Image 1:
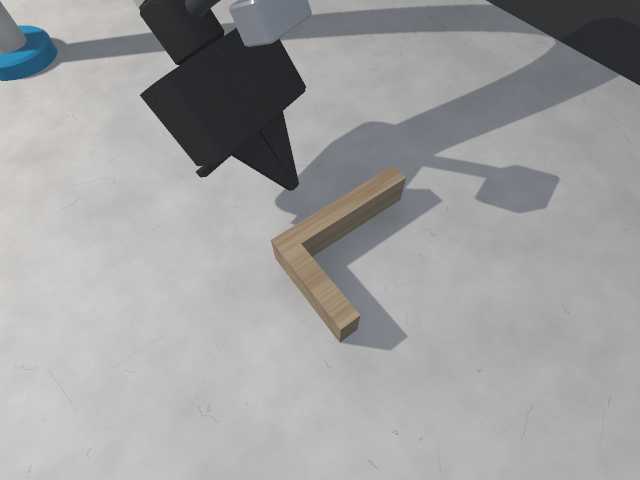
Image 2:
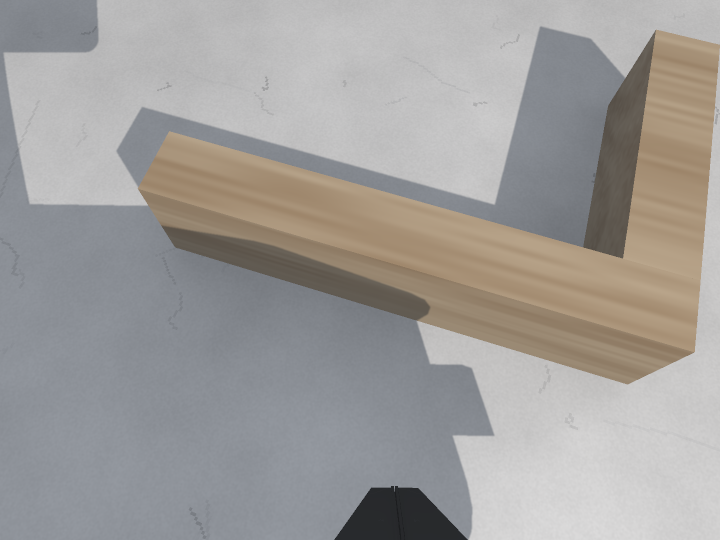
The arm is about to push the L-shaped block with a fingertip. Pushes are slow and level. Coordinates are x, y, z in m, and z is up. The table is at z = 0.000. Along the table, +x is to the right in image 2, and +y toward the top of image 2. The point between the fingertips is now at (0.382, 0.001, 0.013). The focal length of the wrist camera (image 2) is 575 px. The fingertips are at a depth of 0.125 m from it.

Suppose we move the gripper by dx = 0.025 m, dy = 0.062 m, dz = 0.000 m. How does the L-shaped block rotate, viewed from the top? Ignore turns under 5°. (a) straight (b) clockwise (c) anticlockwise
a

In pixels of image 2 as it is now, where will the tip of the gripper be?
(484, 241)

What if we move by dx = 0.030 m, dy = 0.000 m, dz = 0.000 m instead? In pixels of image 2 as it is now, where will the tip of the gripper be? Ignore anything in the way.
(530, 496)
